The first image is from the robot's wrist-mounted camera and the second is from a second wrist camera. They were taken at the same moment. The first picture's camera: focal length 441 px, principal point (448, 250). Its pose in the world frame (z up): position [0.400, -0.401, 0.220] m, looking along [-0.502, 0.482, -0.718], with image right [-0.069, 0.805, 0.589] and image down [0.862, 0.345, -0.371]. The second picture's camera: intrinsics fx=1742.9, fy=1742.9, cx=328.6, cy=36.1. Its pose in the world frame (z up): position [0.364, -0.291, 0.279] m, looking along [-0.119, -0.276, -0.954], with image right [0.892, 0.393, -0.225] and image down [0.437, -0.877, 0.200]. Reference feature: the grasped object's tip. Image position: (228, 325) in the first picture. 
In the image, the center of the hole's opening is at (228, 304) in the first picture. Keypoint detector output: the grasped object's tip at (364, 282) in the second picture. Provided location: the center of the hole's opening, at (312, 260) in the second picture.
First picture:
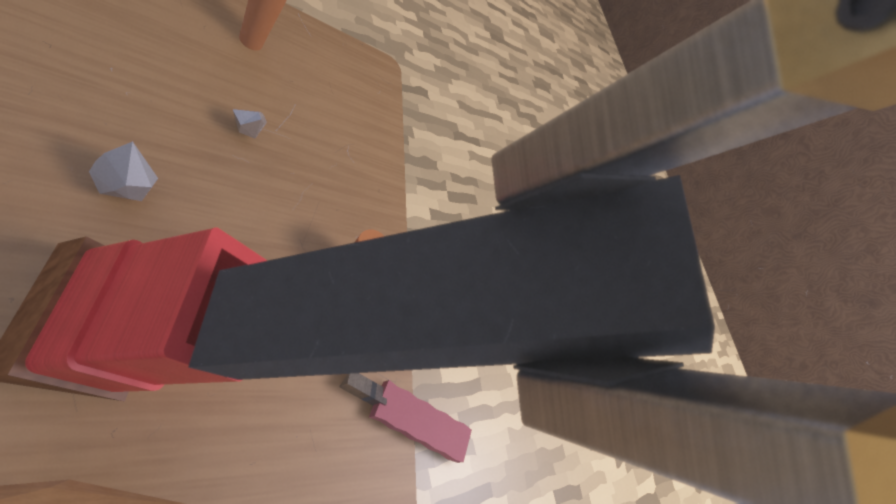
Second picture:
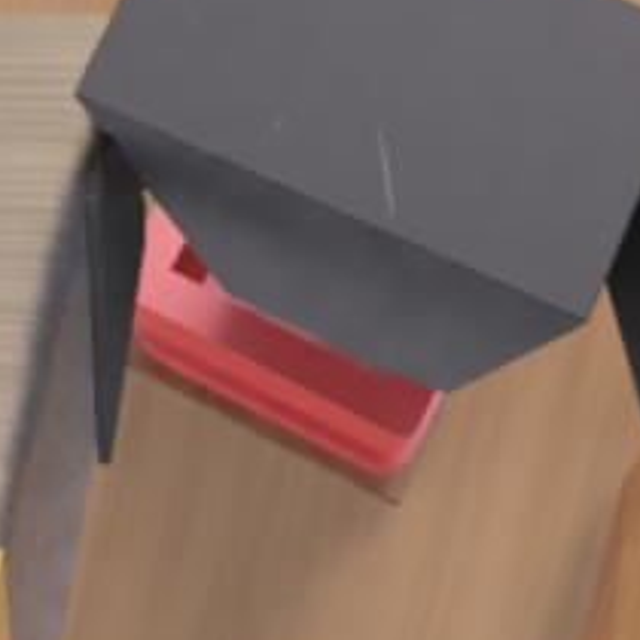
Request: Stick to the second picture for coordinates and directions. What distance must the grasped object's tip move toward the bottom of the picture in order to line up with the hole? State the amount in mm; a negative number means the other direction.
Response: -3
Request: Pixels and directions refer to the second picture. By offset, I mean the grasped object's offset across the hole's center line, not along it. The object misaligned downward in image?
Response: Yes
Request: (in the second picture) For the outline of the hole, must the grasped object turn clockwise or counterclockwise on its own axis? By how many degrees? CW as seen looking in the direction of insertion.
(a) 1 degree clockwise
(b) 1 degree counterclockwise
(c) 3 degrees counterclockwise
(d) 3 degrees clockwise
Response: d
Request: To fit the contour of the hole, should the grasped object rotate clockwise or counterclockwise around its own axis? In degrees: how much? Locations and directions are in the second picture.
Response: 3 degrees clockwise
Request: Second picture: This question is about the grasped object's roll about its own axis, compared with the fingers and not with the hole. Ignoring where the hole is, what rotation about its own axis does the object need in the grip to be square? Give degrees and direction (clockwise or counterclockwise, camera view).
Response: 24° counterclockwise
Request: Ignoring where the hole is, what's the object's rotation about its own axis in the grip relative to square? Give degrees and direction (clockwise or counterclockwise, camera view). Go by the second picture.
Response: 24° clockwise
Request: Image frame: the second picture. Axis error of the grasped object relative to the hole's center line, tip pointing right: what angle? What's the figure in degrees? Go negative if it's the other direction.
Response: 1
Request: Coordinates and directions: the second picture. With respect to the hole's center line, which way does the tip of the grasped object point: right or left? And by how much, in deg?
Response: 1 degree right
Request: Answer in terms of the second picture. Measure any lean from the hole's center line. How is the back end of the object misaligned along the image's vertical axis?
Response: Tilted down
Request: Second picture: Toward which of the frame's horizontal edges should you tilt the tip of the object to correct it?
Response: Toward the bottom edge
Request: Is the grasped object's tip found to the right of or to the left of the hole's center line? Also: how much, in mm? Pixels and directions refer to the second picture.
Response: 7 mm right
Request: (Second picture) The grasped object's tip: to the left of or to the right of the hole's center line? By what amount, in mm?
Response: 7 mm right
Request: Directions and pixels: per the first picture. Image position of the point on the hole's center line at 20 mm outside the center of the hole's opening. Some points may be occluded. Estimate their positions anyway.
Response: (275, 298)
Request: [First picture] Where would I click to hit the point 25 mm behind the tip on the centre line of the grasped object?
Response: (285, 317)
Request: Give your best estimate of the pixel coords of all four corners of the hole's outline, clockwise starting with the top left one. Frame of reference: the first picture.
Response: (221, 247), (262, 273), (235, 361), (185, 342)
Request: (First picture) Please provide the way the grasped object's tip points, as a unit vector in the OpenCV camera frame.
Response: [-0.90, 0.16, 0.41]
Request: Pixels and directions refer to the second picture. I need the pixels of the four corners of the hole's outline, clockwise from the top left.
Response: (237, 142), (455, 251), (391, 383), (169, 269)
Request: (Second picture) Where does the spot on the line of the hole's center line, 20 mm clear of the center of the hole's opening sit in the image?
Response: (313, 234)
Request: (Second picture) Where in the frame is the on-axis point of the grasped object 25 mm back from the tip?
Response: (366, 263)
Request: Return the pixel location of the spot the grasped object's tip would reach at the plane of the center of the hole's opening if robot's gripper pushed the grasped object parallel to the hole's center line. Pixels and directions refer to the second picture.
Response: (363, 286)
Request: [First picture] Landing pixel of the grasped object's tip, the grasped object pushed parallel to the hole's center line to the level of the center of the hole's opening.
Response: (221, 325)
